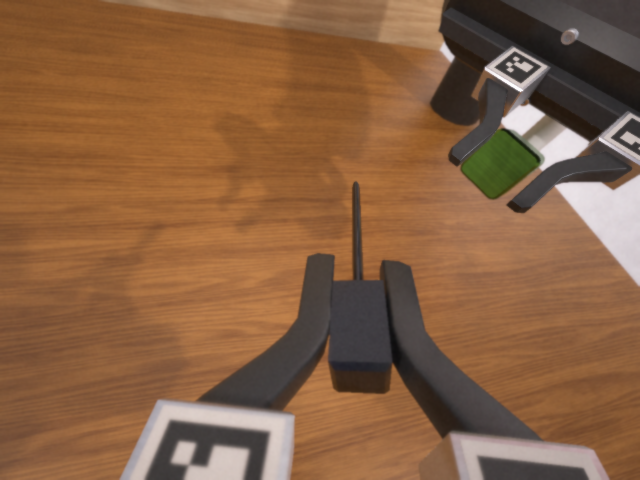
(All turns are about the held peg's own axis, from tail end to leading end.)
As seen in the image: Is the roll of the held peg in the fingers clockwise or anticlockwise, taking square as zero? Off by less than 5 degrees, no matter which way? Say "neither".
Anticlockwise
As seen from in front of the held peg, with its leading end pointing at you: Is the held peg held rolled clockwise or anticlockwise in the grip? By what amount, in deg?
Clockwise, 10.1 degrees
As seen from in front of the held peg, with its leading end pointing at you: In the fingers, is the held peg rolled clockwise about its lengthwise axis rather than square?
Yes
